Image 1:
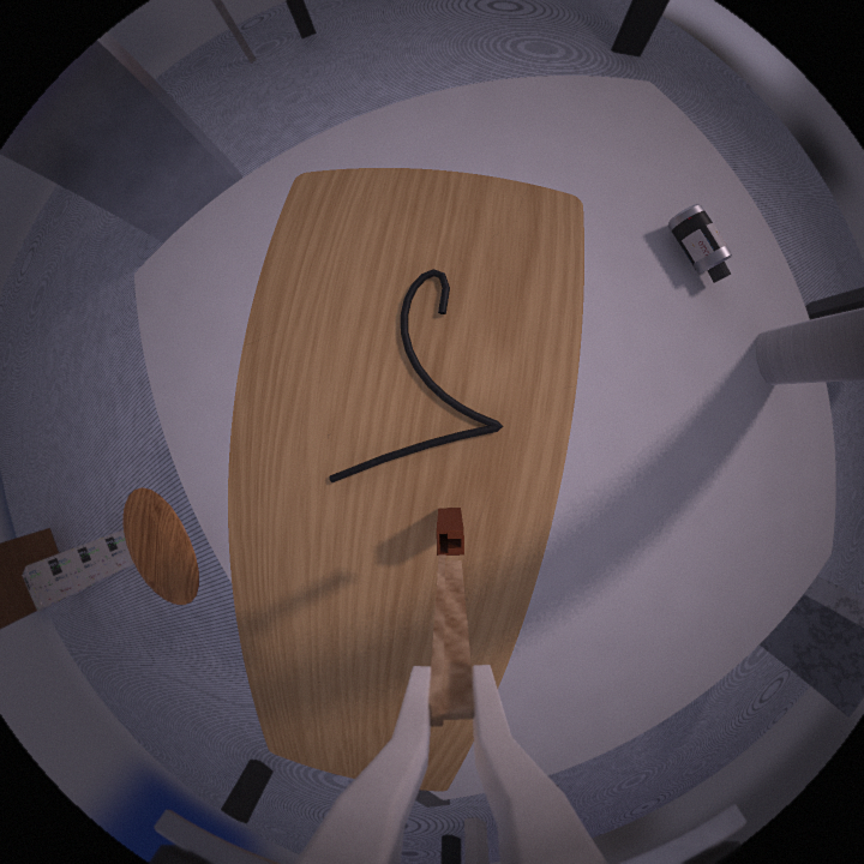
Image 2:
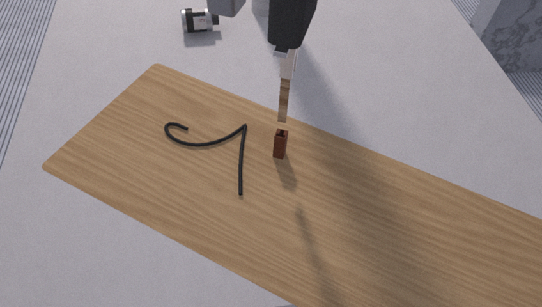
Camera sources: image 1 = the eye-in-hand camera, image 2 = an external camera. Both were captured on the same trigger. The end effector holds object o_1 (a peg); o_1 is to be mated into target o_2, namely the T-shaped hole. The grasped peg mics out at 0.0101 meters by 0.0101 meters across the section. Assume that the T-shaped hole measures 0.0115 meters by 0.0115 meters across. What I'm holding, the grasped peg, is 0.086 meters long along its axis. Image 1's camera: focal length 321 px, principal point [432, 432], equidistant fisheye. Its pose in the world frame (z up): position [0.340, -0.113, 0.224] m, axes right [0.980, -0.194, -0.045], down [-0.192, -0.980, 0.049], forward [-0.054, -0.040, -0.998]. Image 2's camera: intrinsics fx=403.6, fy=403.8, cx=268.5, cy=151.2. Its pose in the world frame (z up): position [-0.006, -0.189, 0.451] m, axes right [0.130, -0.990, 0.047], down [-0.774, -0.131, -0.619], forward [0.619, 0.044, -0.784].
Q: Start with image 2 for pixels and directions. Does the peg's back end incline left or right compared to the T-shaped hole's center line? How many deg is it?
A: Left, 1°
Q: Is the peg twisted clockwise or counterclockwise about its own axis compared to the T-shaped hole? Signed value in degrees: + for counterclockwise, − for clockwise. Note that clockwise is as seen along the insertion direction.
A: 0
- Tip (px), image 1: [450, 563]
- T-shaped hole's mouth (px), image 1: [450, 543]
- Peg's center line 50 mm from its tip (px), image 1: [451, 629]
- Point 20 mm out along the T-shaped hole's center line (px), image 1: [450, 559]
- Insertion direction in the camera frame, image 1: [0.05, -0.05, 1.00]
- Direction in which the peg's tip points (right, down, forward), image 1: [0.05, -0.04, 1.00]
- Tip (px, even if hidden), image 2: [282, 119]
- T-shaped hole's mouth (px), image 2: [281, 133]
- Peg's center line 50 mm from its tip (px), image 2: [285, 89]
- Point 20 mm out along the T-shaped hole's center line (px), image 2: [282, 122]
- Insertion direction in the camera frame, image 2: [-0.05, 0.62, 0.78]
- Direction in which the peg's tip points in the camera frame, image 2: [-0.04, 0.62, 0.78]
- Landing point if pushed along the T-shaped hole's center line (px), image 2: [281, 133]
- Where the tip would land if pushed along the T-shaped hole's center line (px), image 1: [449, 542]
